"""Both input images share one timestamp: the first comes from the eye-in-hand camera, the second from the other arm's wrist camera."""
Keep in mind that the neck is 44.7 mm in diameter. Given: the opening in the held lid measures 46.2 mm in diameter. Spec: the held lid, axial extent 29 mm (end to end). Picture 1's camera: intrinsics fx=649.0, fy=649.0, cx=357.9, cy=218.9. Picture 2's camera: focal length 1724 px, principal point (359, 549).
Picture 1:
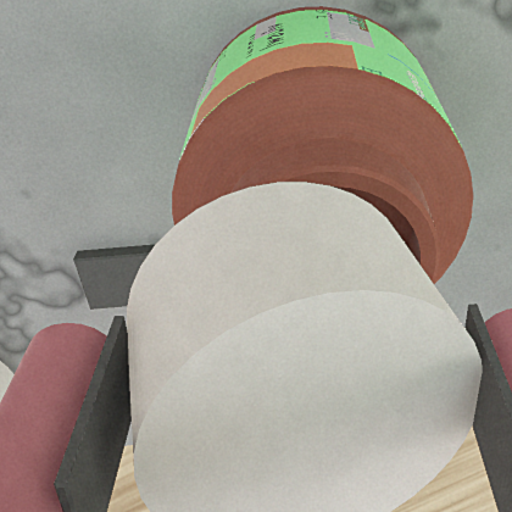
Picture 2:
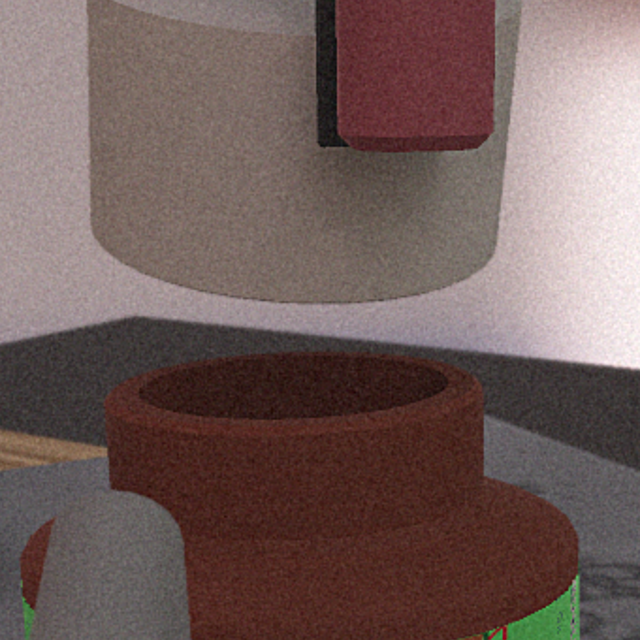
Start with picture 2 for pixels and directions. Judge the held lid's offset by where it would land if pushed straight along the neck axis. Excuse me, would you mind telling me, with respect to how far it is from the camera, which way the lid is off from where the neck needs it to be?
Too far from the camera

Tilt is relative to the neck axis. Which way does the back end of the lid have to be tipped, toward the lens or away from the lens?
Away from the lens

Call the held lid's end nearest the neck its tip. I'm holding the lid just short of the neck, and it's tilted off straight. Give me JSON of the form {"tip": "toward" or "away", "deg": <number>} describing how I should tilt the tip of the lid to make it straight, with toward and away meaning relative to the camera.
{"tip": "toward", "deg": 13}

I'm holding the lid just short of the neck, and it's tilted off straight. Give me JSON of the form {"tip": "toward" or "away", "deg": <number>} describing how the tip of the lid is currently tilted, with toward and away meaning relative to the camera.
{"tip": "away", "deg": 13}

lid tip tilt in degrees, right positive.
-5

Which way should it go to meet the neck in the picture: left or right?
Left

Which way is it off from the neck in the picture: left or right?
Right

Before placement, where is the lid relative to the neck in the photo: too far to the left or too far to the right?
It's too far to the right.
